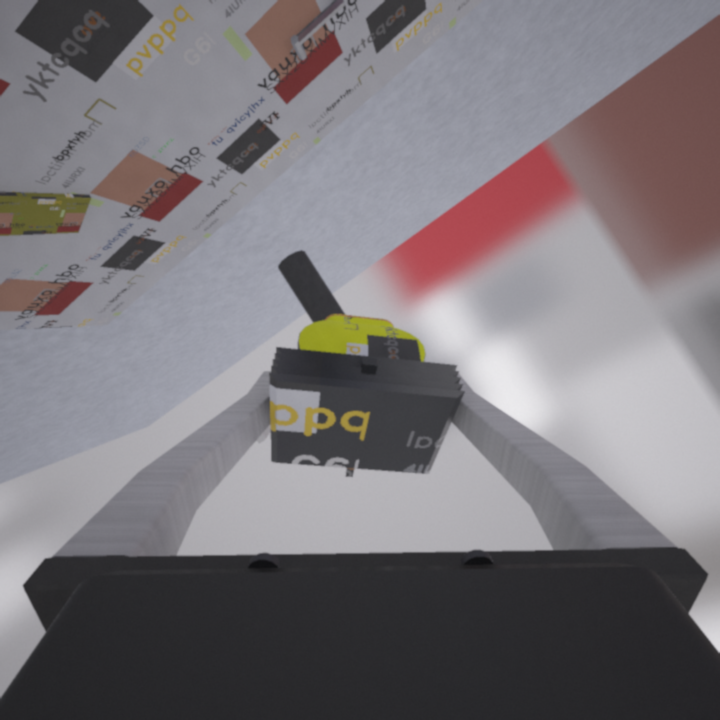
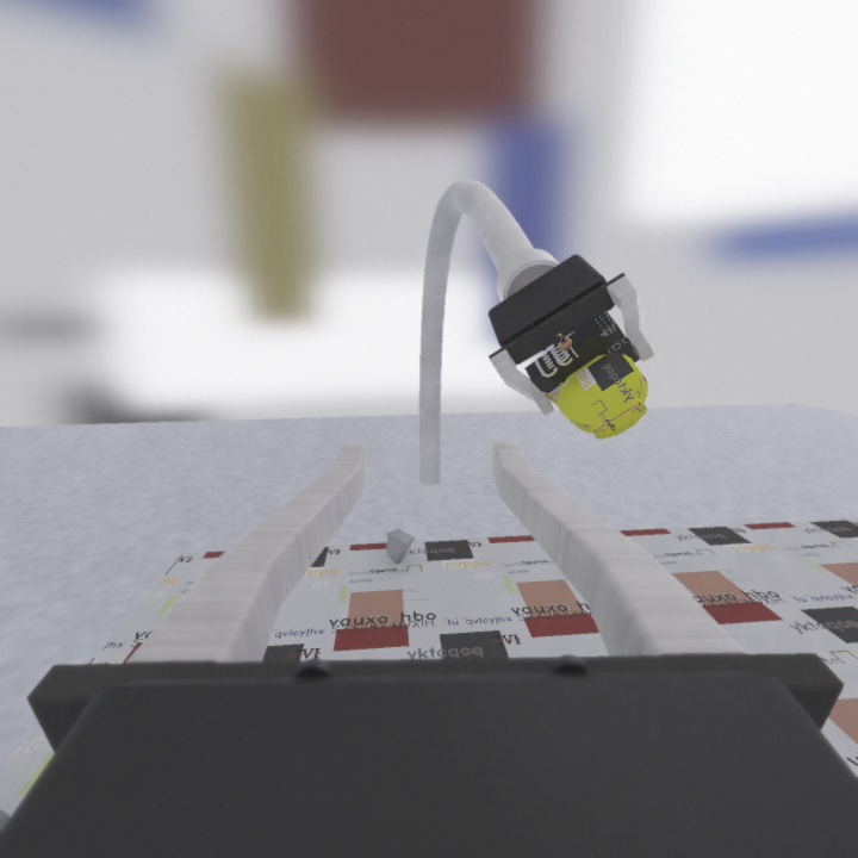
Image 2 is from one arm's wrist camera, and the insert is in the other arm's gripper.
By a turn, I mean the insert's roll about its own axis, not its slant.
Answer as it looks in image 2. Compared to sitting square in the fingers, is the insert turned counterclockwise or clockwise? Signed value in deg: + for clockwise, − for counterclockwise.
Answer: -7

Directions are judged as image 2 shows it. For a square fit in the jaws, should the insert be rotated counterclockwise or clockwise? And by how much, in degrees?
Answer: clockwise, 7°

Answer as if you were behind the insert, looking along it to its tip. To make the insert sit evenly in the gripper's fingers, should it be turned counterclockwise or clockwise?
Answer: counterclockwise
